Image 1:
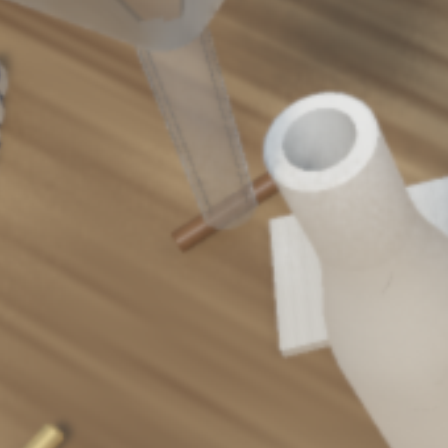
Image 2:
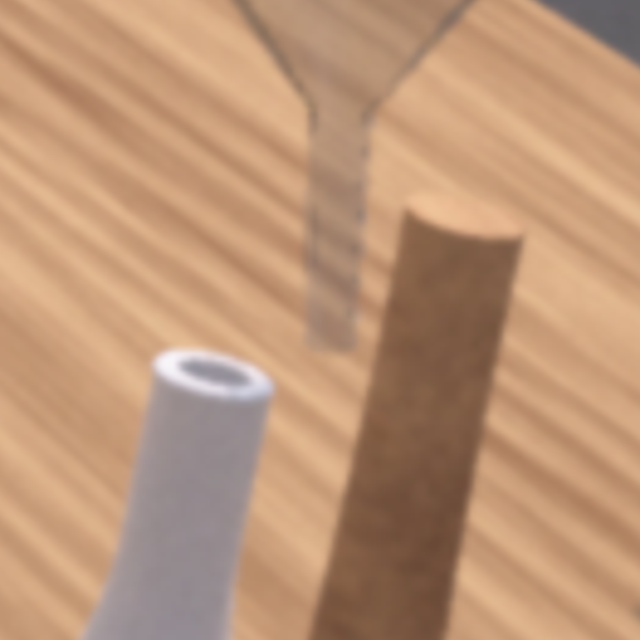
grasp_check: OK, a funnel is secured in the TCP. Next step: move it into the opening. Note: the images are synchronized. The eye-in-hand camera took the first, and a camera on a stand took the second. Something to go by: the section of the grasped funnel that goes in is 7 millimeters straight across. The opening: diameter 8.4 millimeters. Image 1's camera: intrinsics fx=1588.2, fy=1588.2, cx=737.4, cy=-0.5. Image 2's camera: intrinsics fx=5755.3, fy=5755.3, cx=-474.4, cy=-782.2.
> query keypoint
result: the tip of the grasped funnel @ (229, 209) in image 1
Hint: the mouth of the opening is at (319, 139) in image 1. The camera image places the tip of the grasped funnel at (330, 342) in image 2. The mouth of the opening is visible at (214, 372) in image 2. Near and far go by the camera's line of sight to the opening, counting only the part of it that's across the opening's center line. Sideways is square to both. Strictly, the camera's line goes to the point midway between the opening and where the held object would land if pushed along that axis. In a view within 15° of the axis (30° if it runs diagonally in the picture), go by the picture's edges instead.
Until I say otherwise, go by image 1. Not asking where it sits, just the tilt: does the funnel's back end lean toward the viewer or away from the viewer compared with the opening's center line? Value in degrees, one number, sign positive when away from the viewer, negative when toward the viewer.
7

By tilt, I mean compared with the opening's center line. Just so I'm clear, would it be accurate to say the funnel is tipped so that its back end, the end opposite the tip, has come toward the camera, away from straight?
No

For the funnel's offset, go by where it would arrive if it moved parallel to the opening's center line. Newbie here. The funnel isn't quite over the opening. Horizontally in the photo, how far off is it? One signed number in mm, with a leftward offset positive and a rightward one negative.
+11.7 mm

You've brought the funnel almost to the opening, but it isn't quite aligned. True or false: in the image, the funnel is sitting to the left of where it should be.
True

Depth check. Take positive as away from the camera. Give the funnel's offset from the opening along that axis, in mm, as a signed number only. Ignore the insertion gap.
-5.3

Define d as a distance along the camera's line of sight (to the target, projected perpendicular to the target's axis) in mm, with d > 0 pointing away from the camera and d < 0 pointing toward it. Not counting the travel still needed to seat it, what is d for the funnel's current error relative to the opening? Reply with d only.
-5.3

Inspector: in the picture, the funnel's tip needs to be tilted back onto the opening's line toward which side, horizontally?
Right

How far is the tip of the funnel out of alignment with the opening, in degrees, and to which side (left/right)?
9 degrees, left
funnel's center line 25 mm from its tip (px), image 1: (173, 40)
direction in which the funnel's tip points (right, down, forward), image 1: [0.00, 0.73, 0.68]
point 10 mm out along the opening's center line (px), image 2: (232, 284)
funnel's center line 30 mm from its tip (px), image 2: (342, 83)
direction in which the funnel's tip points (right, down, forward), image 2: [-0.01, 0.97, 0.25]
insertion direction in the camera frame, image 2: [-0.17, 0.97, 0.14]
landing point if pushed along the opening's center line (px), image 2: (322, 379)
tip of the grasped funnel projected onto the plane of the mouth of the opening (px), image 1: (241, 227)

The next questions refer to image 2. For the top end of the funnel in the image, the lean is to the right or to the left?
left

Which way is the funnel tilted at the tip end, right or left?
Right
